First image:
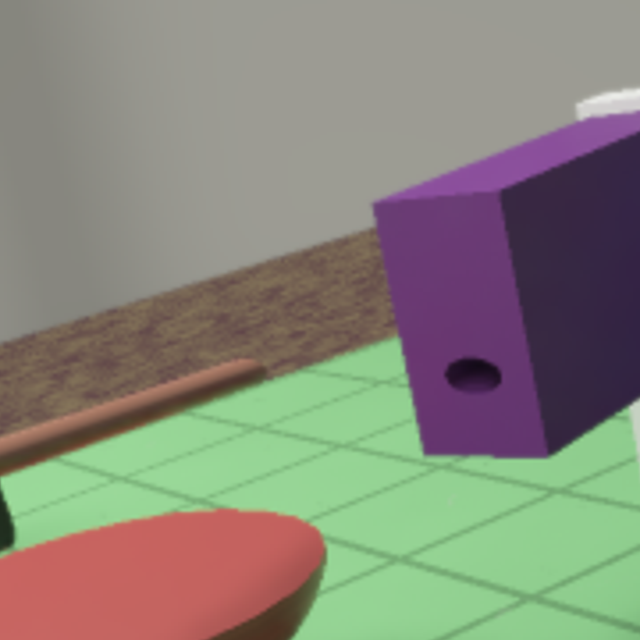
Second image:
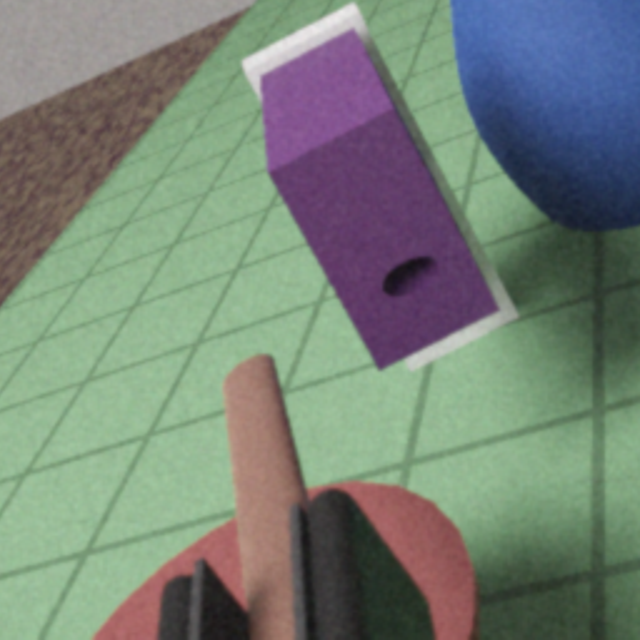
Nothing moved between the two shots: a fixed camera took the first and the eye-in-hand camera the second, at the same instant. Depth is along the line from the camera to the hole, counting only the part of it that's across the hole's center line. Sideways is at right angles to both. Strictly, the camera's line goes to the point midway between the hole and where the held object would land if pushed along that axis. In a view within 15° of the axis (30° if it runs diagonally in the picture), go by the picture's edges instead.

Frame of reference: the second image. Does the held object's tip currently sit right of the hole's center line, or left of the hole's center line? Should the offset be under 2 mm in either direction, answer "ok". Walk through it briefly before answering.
Tip at (248, 374), hole at (410, 276)
Gap along the axis ≈ 19.2 mm
Pushed straight in, it lands at (247, 315)
Its miss has a component of 167.3 px left
Scale that way ≈ 6.34 px/mm
Offset = 167.3 / 6.34 = 26.4 mm
=> left

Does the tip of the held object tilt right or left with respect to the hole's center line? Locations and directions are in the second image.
left

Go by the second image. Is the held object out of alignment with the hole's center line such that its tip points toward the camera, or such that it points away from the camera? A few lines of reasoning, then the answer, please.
If it were straight, the held object would be seen about 28° from end-on
It's seen about 20° from end-on
Its rear end leans 28 - 20 = 8° toward the camera, so its tip points away from the camera
=> away

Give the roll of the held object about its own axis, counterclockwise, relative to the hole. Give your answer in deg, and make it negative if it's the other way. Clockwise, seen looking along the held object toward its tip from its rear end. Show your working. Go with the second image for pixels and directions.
Across its tip, its midline runs from (224, 391) to (273, 357)
Matched to the hole, that would run from (222, 389) to (274, 359)
So it's rolled about 5° counterclockwise
=> +5
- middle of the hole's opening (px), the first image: (473, 376)
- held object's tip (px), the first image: (242, 374)
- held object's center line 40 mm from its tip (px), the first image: (56, 438)
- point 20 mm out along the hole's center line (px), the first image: (390, 421)
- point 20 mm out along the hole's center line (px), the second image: (430, 334)
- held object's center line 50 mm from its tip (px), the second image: (279, 547)
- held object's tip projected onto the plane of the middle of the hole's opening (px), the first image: (325, 335)
